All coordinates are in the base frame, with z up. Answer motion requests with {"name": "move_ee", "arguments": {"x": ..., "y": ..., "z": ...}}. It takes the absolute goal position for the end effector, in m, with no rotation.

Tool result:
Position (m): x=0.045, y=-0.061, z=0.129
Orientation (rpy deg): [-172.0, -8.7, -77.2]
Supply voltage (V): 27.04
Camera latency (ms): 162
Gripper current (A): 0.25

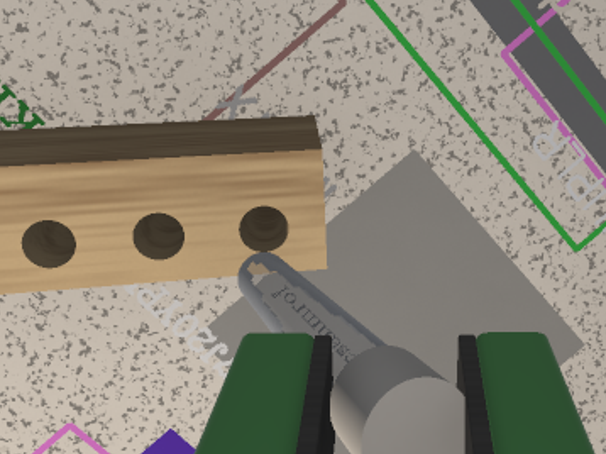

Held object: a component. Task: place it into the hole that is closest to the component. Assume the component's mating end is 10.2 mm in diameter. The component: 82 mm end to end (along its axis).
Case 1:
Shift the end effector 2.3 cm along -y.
{"name": "move_ee", "arguments": {"x": 0.045, "y": -0.084, "z": 0.129}}

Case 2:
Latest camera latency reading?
162 ms
